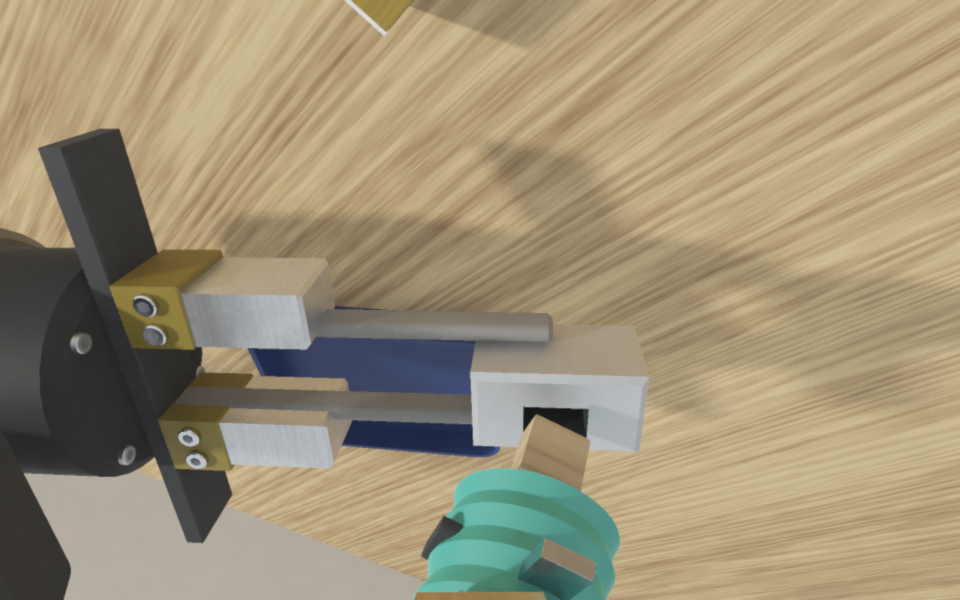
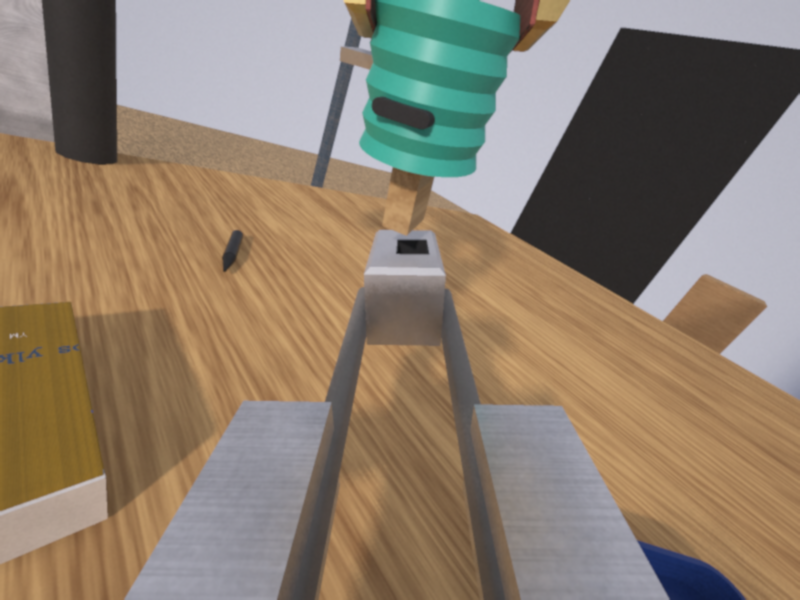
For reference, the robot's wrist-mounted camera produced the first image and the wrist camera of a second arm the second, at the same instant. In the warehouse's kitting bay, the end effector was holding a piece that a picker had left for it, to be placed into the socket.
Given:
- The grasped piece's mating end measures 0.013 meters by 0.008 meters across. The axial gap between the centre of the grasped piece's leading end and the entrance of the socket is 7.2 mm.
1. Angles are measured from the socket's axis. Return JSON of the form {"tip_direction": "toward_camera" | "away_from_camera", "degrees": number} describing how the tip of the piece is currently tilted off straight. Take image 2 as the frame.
{"tip_direction": "away_from_camera", "degrees": 13}
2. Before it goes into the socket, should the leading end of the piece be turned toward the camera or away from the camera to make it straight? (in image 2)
toward
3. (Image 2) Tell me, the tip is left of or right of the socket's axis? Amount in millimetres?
Left, 2.9 mm
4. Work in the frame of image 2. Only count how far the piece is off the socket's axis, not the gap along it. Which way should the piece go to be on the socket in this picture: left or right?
right
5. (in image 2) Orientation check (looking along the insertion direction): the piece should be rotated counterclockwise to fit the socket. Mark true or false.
True
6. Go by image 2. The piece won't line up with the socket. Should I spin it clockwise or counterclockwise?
Spin it 23° counterclockwise.
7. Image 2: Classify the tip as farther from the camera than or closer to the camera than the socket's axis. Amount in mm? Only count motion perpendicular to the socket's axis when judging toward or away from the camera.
Closer, 0.2 mm
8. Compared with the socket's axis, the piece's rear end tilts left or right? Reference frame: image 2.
Right
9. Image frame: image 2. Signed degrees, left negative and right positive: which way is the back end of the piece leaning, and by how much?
+11°
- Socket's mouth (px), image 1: (555, 424)
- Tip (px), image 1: (555, 436)
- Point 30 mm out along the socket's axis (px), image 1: (559, 530)
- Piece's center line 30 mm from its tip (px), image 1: (522, 566)
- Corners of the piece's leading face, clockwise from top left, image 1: (537, 414), (589, 439), (574, 457), (523, 432)
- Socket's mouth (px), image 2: (412, 246)
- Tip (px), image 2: (403, 223)
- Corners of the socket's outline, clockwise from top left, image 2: (397, 239), (426, 239), (429, 254), (396, 254)
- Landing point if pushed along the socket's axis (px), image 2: (403, 246)
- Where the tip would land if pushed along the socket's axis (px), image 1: (555, 414)
